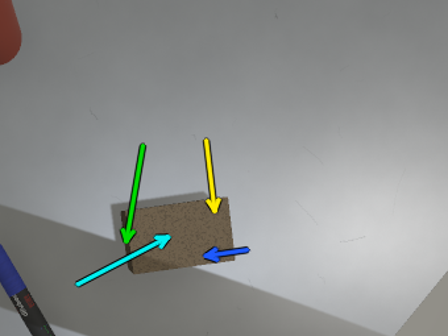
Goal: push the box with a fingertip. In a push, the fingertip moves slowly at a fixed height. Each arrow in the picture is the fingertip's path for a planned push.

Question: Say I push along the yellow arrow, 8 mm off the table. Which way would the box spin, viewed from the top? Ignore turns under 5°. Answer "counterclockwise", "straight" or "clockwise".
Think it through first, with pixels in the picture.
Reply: The push goes from (206, 140) to (214, 210).
In the picture, it goes mostly down.
The center of mass is at (174, 234).
The push's line passes right of the center of mass.
Pushing down, right of the center of mass, turns it clockwise.
Answer: clockwise
